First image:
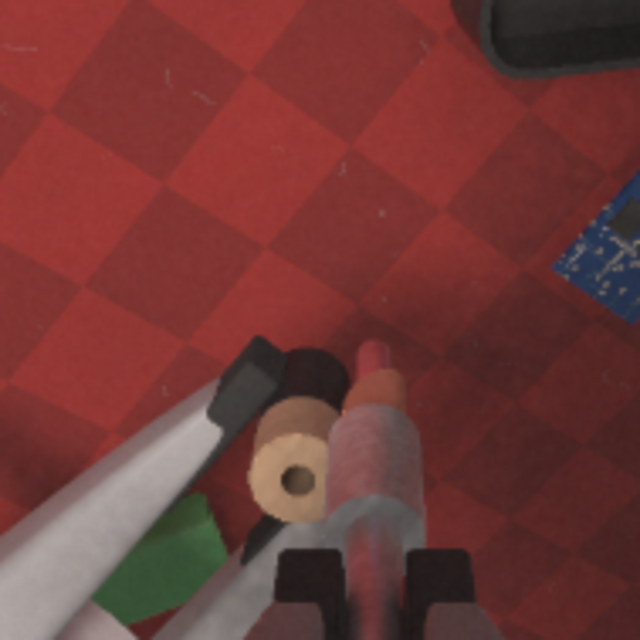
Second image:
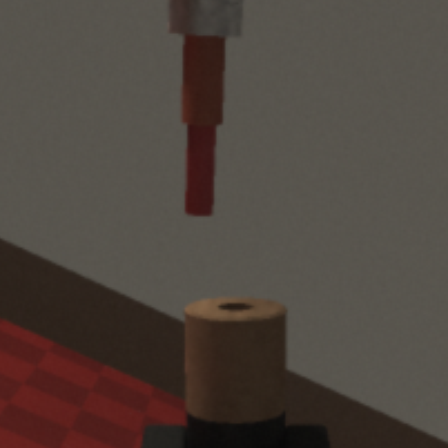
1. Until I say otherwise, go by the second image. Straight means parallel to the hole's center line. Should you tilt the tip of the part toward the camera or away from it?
toward
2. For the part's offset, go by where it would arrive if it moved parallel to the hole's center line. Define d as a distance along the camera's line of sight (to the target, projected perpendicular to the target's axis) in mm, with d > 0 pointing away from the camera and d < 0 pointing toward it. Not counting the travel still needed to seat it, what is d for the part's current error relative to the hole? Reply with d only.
25
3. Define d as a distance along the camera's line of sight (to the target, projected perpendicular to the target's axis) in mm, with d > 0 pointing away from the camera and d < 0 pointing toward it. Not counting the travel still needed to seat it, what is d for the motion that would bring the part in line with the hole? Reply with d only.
-25
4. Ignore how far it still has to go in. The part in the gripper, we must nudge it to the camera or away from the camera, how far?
To the camera, 25 mm.
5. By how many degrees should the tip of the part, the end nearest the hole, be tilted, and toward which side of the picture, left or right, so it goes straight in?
3° to the right
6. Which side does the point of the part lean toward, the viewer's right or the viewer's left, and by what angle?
The viewer's left, 3°
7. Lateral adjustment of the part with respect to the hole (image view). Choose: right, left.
Right
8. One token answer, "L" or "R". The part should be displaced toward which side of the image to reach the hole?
R
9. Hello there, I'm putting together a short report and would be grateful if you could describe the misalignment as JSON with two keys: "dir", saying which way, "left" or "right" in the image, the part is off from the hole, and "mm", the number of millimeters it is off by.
{"dir": "left", "mm": 5}
